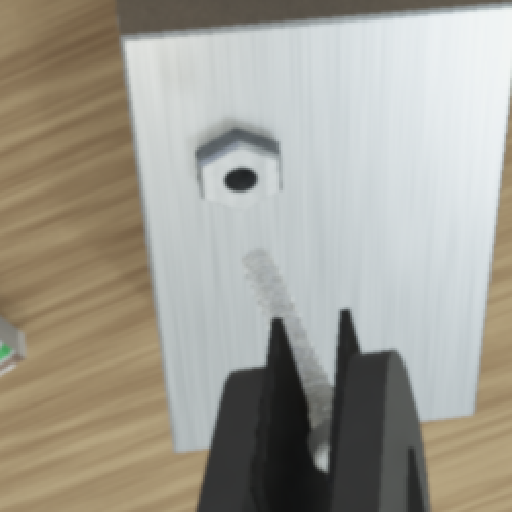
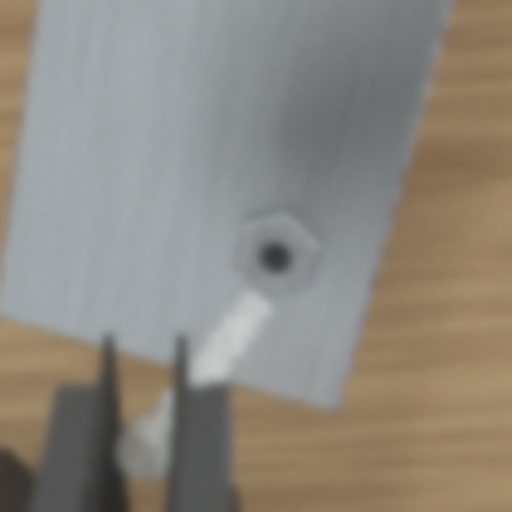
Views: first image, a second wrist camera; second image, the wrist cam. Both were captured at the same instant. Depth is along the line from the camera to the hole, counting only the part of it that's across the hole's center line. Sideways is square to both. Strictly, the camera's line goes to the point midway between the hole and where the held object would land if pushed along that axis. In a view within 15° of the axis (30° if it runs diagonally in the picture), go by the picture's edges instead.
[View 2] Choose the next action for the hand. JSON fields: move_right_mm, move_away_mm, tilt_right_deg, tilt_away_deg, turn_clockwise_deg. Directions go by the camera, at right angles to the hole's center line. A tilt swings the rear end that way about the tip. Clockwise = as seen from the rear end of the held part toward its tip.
{"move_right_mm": 0.0, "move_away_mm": 0.0, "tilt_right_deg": 8, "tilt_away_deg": -6, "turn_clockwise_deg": 0}
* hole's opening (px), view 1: (241, 180)
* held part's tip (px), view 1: (256, 260)
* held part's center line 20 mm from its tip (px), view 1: (326, 416)
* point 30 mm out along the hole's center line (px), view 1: (288, 434)
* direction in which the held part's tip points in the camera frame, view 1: [-0.36, -0.72, 0.60]
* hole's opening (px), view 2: (275, 258)
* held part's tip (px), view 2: (254, 308)
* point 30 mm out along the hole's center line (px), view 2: (208, 421)
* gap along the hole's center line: 10.3 mm
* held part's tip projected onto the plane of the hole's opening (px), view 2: (275, 258)
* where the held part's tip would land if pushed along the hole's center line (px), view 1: (241, 179)

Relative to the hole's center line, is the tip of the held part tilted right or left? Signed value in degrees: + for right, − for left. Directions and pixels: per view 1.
-10

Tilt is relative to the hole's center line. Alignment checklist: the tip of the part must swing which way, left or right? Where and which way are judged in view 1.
right

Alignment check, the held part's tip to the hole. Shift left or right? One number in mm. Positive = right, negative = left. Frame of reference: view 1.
0.0
